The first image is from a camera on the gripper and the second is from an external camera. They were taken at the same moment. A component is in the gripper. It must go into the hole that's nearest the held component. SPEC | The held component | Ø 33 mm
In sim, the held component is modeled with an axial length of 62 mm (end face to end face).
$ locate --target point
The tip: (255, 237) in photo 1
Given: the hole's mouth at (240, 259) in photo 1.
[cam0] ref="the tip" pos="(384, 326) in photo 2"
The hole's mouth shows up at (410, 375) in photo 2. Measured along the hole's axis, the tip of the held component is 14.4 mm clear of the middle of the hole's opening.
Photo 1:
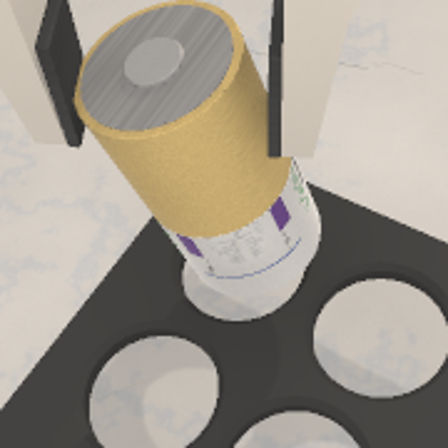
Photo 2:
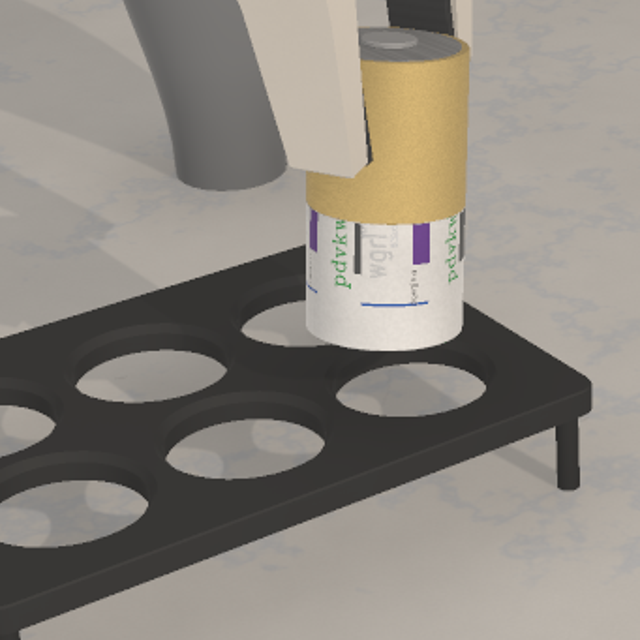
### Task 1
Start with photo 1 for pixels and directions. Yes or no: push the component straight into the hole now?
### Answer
No. Swing the component's upper end 8 deg right and 3 deg closer to the camera, pivoting on its tip. Move the component 5.1 mm left and 4.0 mm farther from the camera. Then slide it straight in.
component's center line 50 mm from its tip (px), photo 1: (178, 104)
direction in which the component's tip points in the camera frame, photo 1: [0.28, 0.50, 0.82]
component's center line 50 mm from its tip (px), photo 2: (388, 96)
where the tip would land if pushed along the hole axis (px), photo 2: (388, 385)
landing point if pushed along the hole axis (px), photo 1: (263, 266)
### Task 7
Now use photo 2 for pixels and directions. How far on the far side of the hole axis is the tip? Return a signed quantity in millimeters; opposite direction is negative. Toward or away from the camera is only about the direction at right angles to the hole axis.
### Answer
-4.2
